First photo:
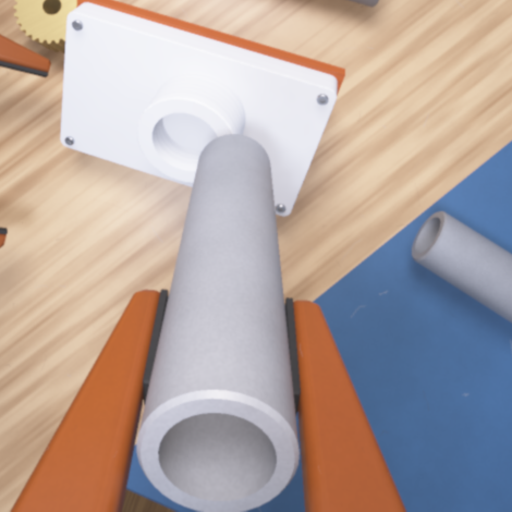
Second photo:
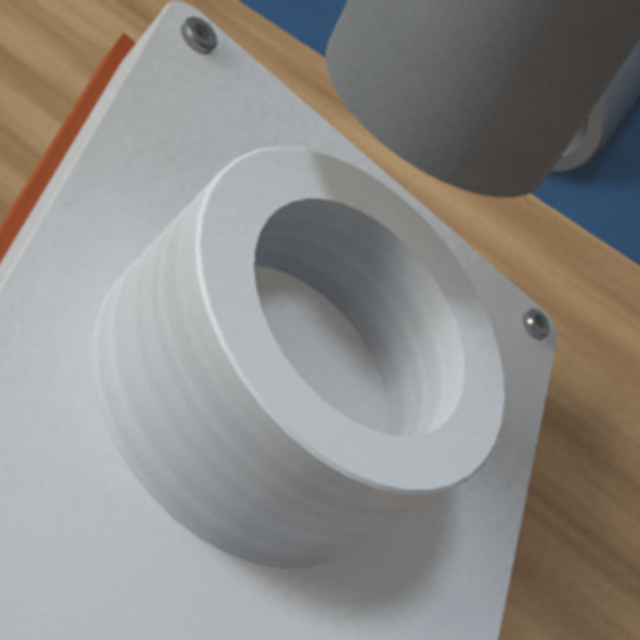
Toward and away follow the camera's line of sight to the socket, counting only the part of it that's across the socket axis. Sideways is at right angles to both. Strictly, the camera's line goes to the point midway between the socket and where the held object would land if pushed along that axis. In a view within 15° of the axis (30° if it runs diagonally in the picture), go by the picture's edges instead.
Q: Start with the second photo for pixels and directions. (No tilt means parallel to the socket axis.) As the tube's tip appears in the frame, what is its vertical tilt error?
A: Tip tilted down
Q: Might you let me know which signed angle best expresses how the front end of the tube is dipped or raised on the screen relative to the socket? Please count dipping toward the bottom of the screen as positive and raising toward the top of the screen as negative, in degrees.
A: +16°
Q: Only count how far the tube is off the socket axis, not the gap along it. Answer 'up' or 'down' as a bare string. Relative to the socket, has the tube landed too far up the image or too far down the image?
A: up
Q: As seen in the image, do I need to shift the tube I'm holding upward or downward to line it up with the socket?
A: downward
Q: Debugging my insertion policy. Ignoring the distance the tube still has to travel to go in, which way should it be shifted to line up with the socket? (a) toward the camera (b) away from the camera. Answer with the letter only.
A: a
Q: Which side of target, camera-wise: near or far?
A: Far.
